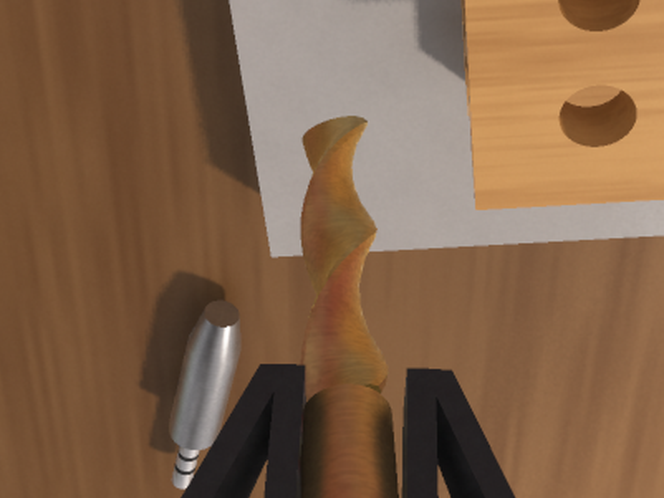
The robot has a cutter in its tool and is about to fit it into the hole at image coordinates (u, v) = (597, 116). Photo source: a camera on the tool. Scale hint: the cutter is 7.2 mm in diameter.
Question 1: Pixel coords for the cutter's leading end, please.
[334, 131]
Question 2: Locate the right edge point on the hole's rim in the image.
[636, 113]
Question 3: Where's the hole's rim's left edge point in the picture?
[559, 119]
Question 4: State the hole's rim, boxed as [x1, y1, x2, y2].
[559, 85, 636, 146]
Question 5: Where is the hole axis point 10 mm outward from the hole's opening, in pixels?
[610, 176]
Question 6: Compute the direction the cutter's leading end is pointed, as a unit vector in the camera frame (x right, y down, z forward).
[-0.06, -0.48, 0.88]
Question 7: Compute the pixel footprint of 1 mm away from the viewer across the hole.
7.2
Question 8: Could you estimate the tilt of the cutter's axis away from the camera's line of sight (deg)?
35°
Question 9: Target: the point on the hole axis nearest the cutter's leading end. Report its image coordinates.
[606, 155]
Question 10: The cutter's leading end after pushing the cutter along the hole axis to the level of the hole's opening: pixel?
[337, 92]
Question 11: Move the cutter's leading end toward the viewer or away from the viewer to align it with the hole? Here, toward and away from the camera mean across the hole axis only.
Away
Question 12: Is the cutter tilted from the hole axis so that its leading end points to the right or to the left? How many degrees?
Left, 4°
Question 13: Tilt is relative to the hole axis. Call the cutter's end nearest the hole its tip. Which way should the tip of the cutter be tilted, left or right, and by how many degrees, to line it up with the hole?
Right, 4 degrees
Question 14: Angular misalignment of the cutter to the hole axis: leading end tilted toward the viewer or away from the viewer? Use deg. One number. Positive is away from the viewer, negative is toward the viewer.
4
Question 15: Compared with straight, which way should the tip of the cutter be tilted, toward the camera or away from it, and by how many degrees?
Toward the camera, 4°
